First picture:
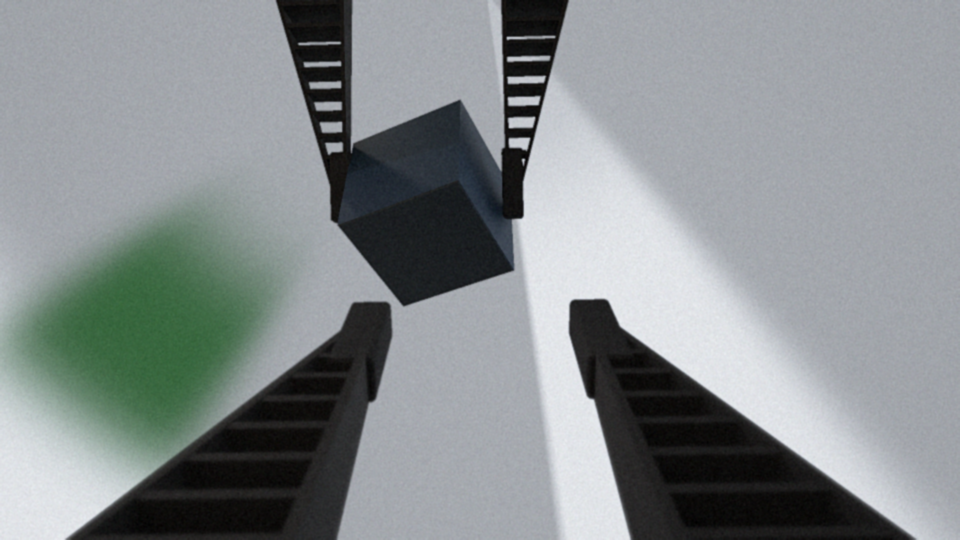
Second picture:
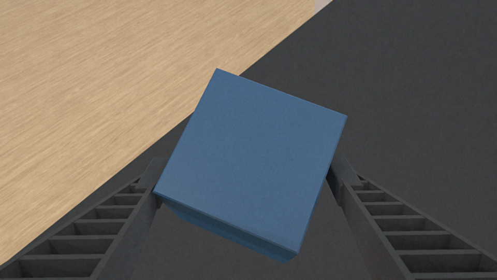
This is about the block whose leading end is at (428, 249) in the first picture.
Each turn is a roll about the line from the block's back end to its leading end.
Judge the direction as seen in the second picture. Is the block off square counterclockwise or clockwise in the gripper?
clockwise
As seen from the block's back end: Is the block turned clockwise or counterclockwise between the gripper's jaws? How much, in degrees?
clockwise, 23°
